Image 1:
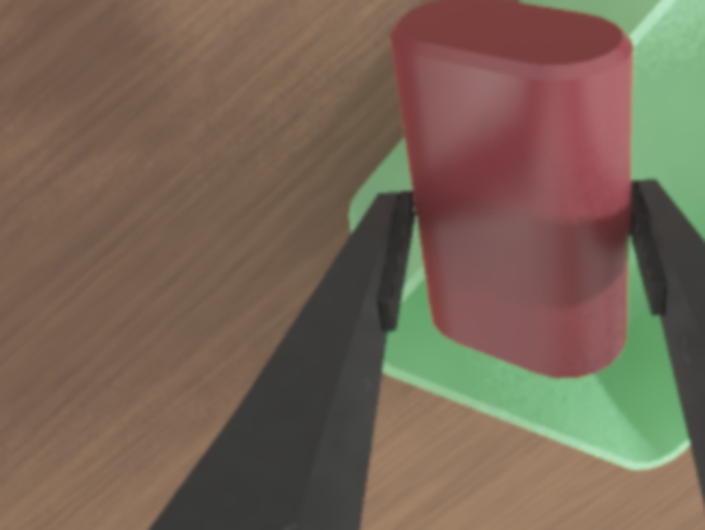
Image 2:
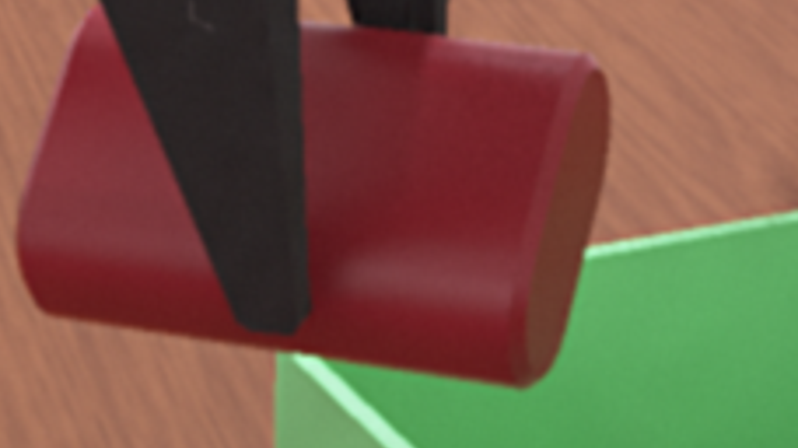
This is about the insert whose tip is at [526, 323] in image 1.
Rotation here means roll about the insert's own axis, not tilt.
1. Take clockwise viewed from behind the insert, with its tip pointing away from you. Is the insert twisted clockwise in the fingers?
Yes
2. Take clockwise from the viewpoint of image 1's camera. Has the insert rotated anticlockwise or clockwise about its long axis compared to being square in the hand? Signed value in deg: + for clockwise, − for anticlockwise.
31
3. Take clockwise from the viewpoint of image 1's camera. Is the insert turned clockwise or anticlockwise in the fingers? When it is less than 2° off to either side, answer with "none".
Clockwise
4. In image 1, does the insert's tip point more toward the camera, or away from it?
Away
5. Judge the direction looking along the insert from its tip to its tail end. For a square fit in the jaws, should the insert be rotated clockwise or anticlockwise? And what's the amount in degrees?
31° clockwise
